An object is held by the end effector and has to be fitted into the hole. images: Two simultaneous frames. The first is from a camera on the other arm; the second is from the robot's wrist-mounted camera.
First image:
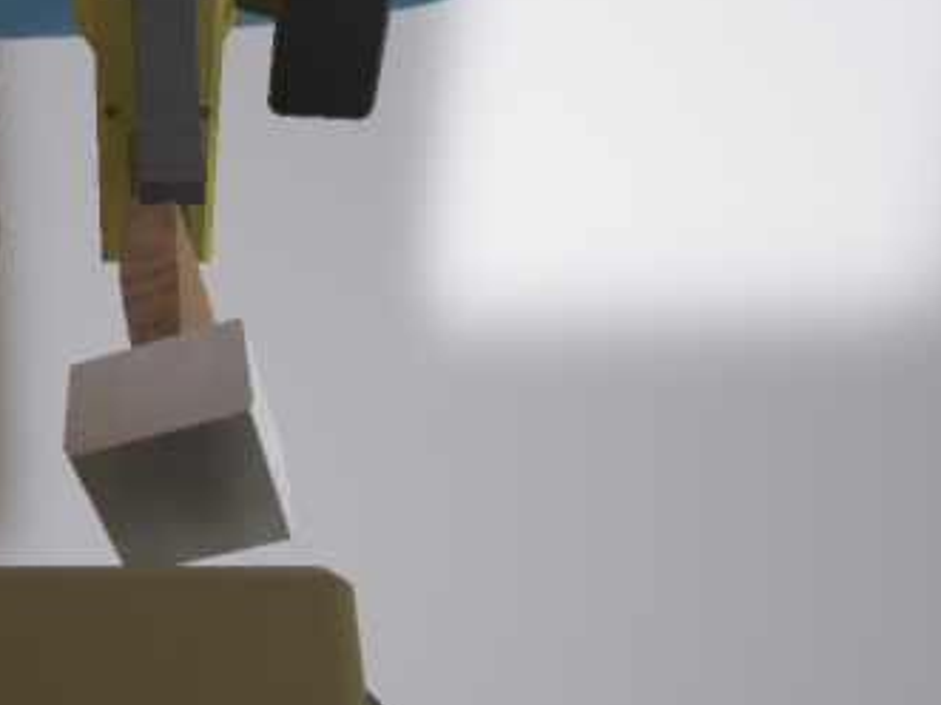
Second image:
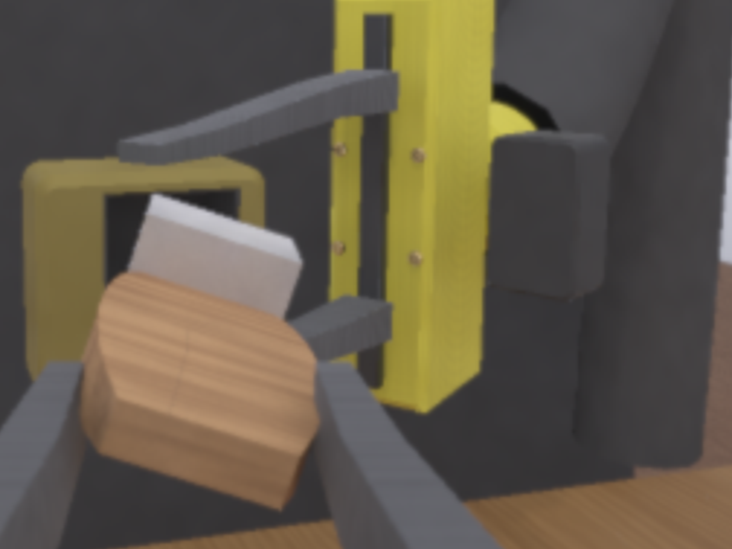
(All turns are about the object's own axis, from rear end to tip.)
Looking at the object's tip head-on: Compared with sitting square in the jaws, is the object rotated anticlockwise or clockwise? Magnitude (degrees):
18° anticlockwise

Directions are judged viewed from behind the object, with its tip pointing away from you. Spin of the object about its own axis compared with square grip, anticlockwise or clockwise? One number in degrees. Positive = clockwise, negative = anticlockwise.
18
